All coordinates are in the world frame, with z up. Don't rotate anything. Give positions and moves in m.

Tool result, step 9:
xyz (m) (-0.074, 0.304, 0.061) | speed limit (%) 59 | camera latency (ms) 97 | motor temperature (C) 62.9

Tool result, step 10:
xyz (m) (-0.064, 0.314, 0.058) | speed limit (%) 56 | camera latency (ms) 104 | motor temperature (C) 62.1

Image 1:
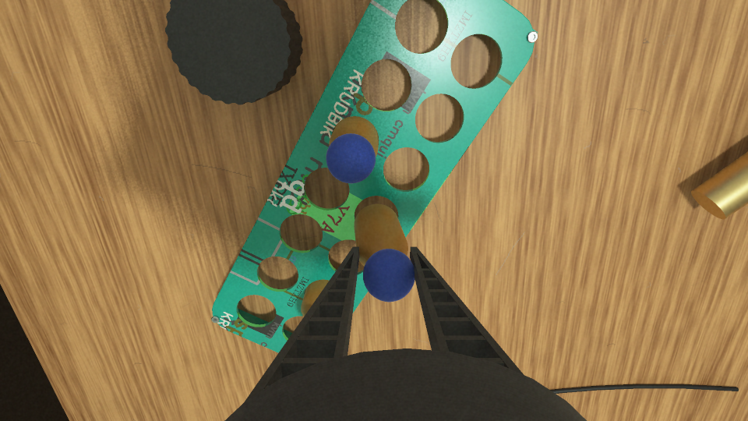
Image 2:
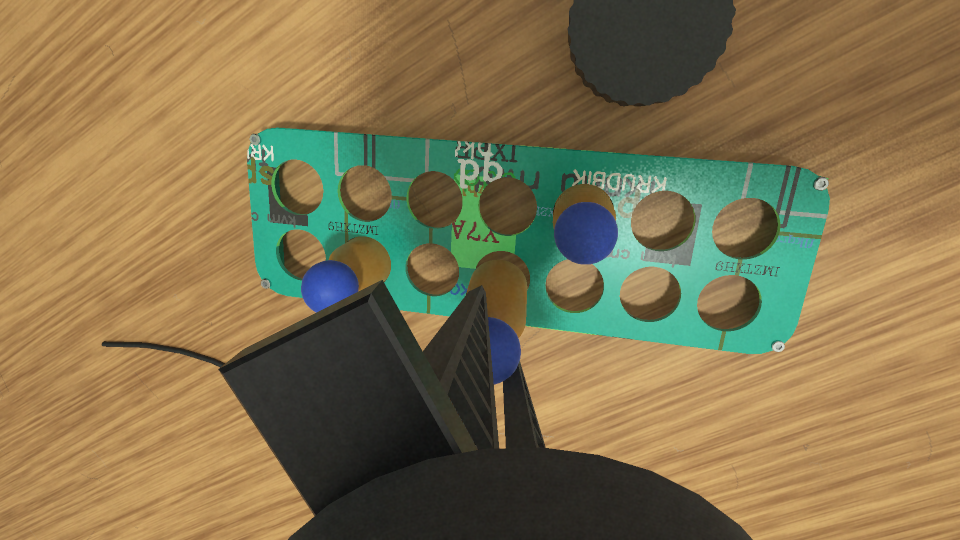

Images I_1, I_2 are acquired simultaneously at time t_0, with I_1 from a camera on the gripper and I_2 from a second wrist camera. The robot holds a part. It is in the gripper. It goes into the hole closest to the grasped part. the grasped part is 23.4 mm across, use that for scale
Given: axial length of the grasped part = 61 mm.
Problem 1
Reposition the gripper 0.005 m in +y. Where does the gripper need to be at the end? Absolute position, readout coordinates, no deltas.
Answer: (-0.064, 0.319, 0.058)
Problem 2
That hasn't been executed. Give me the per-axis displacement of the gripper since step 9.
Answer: (0.010, 0.010, -0.003)
